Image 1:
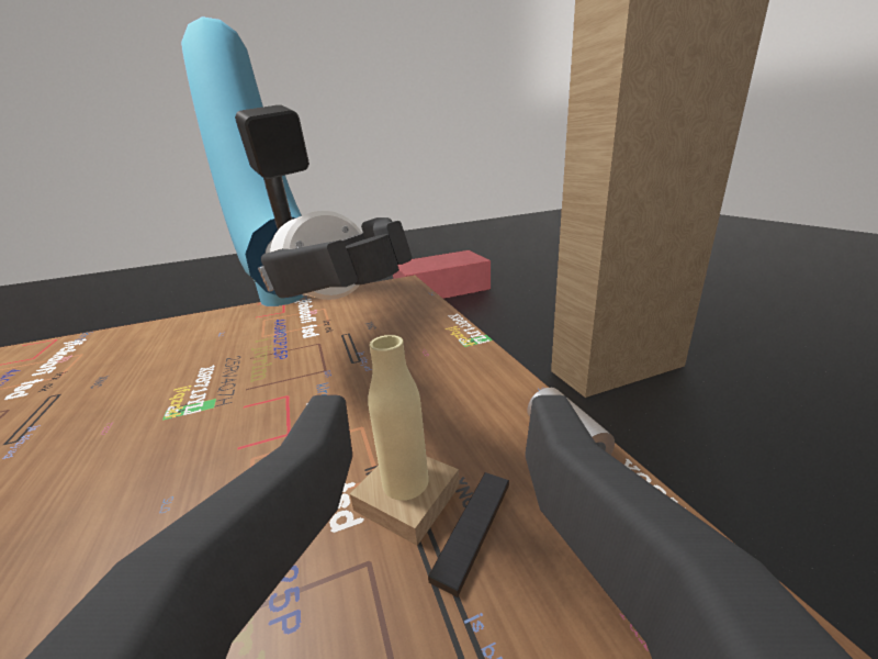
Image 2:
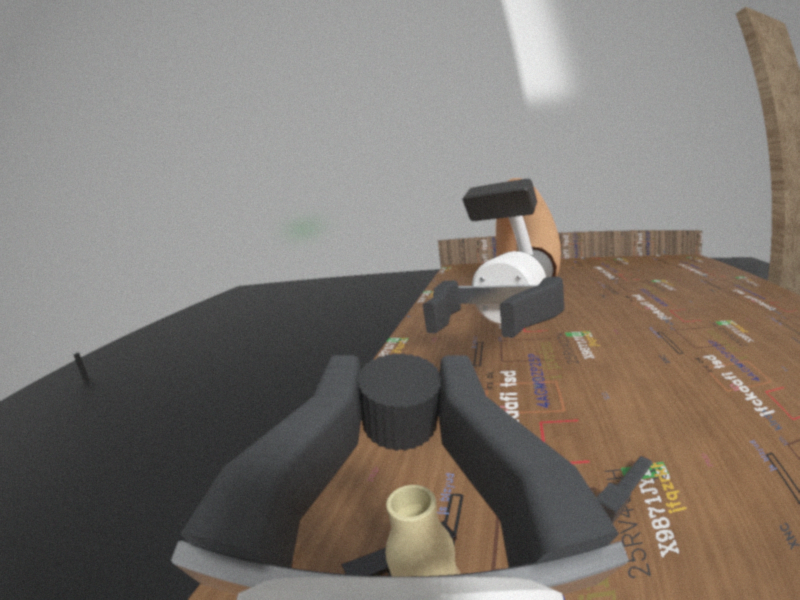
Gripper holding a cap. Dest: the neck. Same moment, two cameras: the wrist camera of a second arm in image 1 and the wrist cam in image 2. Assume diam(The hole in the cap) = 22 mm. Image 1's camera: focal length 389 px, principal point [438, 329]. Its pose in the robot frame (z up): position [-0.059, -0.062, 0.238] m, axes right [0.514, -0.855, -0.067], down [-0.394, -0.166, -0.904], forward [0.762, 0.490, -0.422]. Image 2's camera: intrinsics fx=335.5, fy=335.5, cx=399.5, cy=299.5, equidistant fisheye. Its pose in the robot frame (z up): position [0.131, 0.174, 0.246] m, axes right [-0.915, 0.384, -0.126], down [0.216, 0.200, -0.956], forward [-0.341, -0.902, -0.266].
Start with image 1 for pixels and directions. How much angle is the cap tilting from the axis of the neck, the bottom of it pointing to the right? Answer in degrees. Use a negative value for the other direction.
11
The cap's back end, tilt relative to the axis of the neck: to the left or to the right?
Left
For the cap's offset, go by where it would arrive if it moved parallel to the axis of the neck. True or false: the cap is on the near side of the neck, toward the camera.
True
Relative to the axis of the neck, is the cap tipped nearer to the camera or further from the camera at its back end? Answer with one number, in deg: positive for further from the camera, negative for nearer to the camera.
7
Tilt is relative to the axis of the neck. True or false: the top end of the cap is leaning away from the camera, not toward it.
True
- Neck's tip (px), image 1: [386, 342]
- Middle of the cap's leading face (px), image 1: [377, 276]
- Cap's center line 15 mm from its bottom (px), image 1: [368, 250]
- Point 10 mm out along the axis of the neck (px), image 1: [384, 327]
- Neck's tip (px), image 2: [410, 501]
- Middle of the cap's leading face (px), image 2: [399, 421]
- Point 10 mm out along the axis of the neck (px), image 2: [408, 486]
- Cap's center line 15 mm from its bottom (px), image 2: [399, 390]
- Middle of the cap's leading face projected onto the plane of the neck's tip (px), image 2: [412, 498]
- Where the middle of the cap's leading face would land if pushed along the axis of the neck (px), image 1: [386, 343]
